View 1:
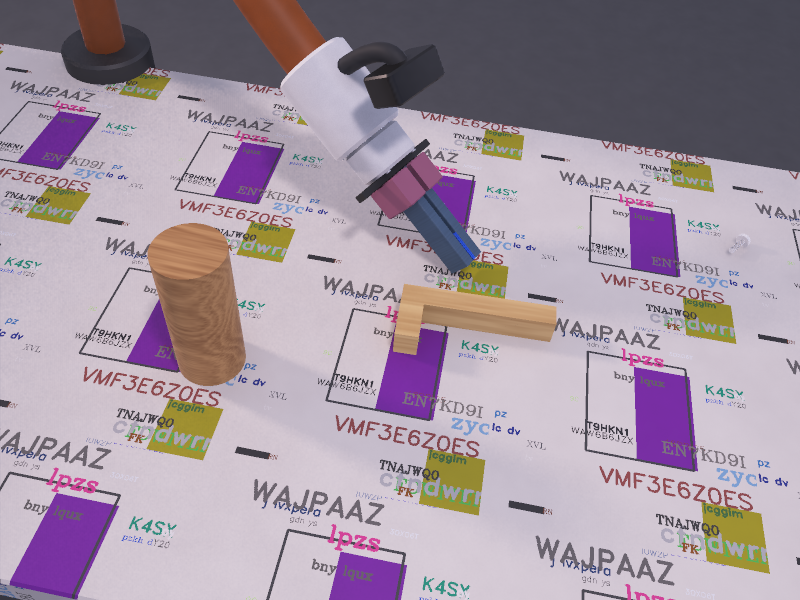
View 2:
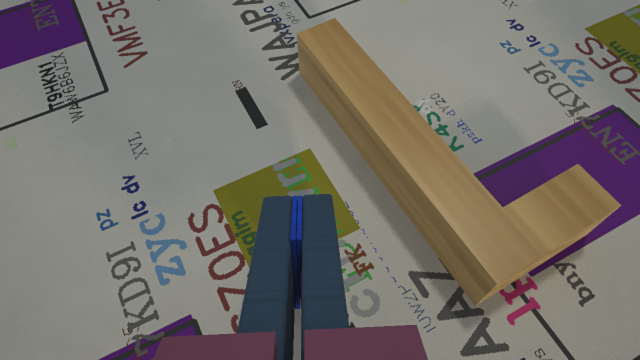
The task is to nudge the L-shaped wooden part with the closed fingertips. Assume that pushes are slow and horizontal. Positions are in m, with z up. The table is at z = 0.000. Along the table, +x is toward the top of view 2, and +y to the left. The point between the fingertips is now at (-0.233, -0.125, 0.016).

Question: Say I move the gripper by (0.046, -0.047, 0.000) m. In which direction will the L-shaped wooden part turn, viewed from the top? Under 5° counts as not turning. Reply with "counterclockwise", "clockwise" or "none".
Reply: clockwise
